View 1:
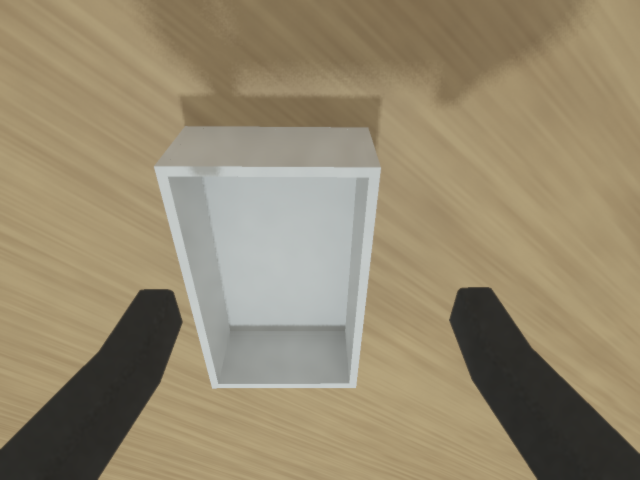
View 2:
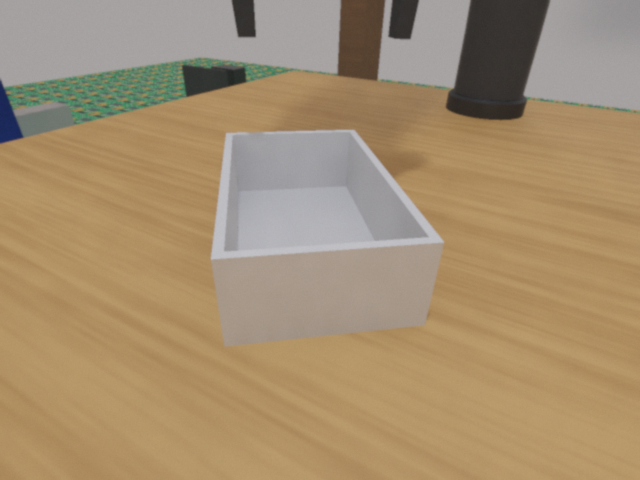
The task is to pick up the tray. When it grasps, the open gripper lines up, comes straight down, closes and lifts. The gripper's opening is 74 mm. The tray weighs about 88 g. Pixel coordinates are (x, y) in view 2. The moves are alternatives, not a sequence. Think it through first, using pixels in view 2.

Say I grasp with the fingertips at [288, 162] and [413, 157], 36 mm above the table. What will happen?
Way in: clear.
The fingers overlap it by 5 mm from their tips.
Width at the pads: 4 mm
Once gripped, the pads press on it head-on.
Weight: about 88 g
Center of mass: [305, 219], 48 mm horizontally from the middle of where it's gripped
The pads can hold that.
Answer: It's held firmly, and lifts cleanly.

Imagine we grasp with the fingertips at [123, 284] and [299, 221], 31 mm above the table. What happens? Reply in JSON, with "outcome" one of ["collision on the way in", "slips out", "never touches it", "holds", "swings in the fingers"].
Way in: clear.
The fingers overlap it by 11 mm from their tips.
Width at the pads: 10 mm
Once gripped, the pads press on it head-on.
Weight: about 88 g
Center of mass: [305, 219], 60 mm horizontally from the middle of where it's gripped
The pads can hold that.
Answer: {"outcome": "holds"}
